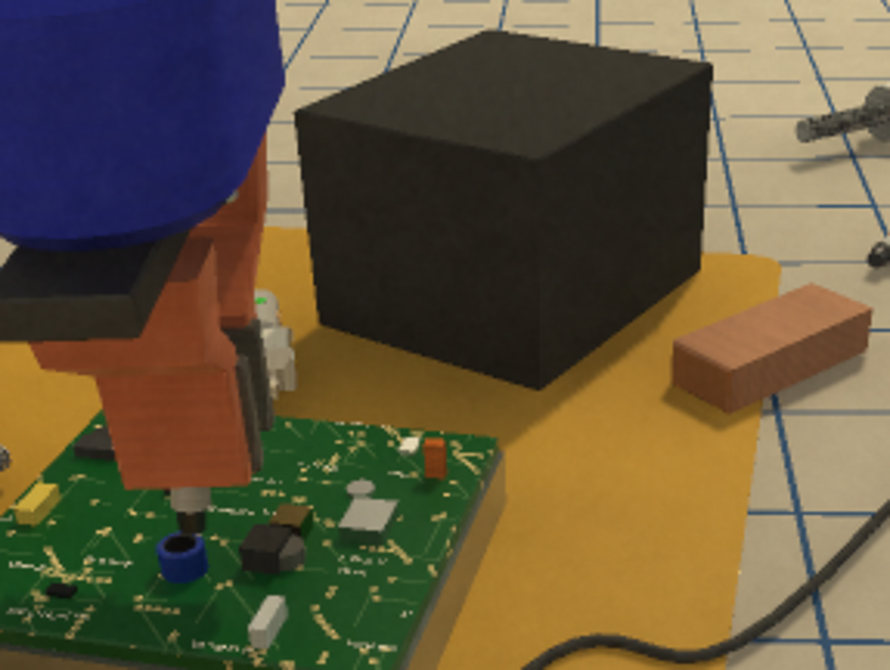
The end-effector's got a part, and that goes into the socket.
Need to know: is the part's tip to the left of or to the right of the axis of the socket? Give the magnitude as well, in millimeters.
2.7 mm right

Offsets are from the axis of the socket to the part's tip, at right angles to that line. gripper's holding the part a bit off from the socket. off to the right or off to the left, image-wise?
to the right

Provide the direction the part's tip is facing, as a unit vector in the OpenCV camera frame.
[-0.05, 0.88, 0.46]

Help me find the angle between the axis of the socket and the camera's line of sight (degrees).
56

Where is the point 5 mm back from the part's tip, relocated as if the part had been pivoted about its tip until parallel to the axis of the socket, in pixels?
[187, 505]

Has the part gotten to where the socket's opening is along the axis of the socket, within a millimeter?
no

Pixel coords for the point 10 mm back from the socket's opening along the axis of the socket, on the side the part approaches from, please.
[170, 498]

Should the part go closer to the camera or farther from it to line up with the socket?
Farther

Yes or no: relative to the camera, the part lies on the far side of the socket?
No

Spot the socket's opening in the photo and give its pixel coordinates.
[179, 543]

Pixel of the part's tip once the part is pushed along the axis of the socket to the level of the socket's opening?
[198, 561]

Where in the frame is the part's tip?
[192, 528]

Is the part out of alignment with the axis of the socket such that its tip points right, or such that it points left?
left

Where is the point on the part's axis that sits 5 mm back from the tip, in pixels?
[191, 503]

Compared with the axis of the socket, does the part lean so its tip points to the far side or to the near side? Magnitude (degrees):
Unclear from this view: somewhere between 30° to the near side and 1° to the far side. A closer look or another angle would help.

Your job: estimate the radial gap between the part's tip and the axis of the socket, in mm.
7.6
